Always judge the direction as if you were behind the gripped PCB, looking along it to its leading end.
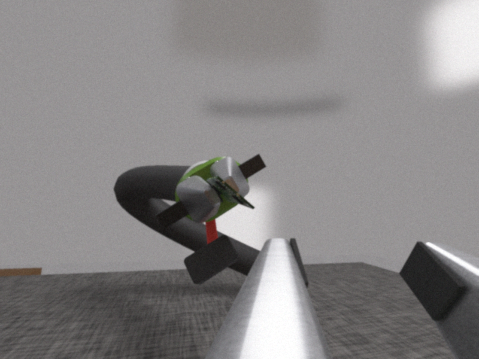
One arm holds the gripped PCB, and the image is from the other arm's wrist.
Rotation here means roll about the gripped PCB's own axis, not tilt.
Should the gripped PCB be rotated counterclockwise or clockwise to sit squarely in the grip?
counterclockwise
